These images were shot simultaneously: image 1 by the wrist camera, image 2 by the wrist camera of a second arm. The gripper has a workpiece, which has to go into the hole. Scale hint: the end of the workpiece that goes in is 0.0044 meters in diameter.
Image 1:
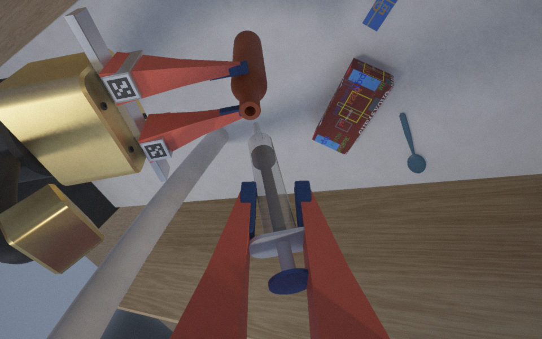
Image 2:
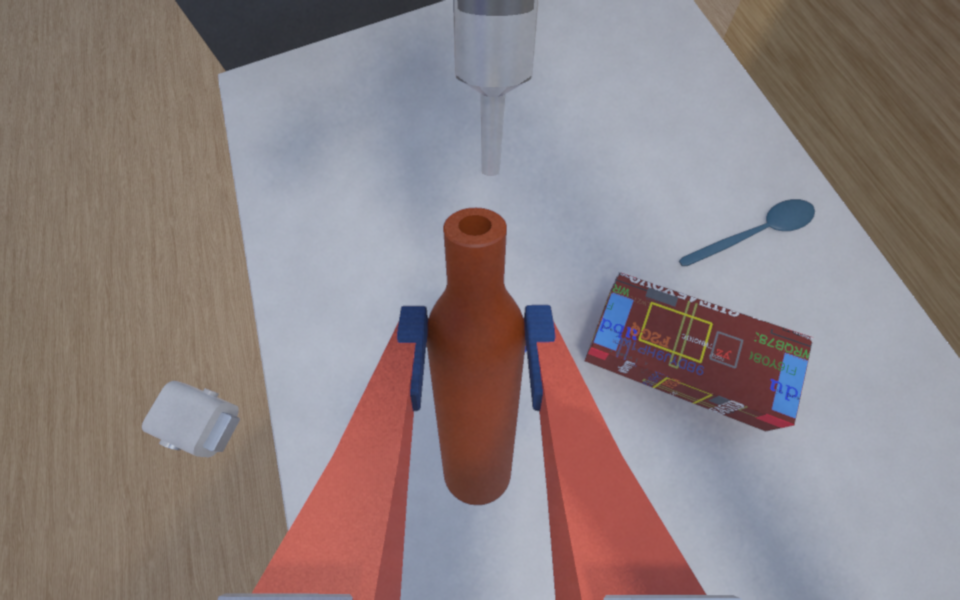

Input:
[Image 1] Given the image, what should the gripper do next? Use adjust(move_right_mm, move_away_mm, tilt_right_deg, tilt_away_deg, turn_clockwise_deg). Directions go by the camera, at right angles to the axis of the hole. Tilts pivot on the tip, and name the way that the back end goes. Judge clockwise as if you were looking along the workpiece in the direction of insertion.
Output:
adjust(-3.0, -2.8, -5, 0, 0)
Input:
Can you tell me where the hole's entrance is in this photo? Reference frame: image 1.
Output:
(250, 111)
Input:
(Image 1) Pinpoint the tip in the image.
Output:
(255, 124)
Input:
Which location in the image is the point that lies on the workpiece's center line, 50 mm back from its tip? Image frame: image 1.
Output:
(269, 184)
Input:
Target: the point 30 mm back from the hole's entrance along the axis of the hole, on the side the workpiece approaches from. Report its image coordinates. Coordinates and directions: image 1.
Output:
(251, 140)
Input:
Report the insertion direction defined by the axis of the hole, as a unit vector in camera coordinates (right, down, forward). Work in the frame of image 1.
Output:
[-0.06, -0.68, 0.73]
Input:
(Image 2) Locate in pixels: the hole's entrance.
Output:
(474, 225)
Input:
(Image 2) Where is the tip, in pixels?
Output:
(490, 171)
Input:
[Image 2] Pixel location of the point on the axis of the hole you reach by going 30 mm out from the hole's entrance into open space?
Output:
(473, 76)
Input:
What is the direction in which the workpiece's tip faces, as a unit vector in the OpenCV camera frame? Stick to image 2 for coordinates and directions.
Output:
[0.00, 0.75, 0.66]
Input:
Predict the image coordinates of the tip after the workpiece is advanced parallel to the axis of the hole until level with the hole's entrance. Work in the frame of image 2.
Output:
(489, 217)
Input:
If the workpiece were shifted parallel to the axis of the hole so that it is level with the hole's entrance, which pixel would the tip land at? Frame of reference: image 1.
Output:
(255, 114)
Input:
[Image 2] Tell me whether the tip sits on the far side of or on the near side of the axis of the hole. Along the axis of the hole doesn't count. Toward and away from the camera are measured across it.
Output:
far side
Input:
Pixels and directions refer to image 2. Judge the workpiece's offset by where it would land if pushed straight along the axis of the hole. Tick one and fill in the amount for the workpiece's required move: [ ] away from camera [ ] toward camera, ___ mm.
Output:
Toward camera, 3 mm
